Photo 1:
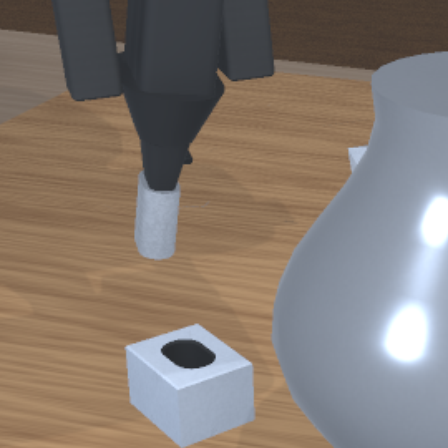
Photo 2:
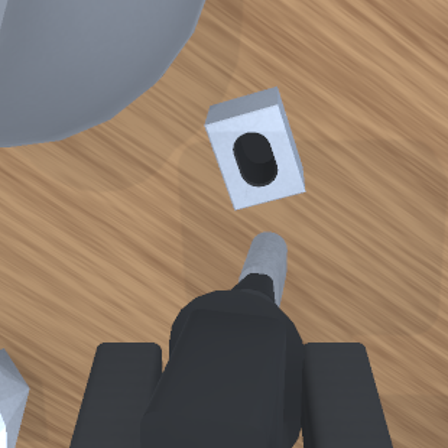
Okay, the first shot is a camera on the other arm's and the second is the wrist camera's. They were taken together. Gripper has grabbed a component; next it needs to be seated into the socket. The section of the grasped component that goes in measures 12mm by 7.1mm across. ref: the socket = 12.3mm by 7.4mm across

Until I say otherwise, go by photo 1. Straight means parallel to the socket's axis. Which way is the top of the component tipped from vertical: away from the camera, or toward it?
toward

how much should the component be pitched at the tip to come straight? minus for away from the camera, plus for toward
+4°
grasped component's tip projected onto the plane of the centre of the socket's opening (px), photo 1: (160, 328)

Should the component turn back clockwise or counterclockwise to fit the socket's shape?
counterclockwise
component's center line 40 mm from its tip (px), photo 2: (231, 396)
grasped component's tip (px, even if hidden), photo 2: (269, 258)
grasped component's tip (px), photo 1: (154, 246)

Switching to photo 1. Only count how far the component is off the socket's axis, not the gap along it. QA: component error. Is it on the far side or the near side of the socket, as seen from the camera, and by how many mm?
Far side, 12.1 mm
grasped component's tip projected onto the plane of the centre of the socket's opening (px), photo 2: (269, 212)
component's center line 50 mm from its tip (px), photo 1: (174, 7)

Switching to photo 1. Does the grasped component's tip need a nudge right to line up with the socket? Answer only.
yes
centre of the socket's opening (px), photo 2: (255, 159)
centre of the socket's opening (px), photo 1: (188, 353)
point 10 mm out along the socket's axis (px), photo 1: (185, 309)

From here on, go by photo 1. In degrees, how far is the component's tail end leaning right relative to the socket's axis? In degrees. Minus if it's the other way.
8

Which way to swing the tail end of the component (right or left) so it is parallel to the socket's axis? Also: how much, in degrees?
left, 8°
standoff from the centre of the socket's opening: 0.0189 m
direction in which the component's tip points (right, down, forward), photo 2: [0.19, -0.22, 0.96]
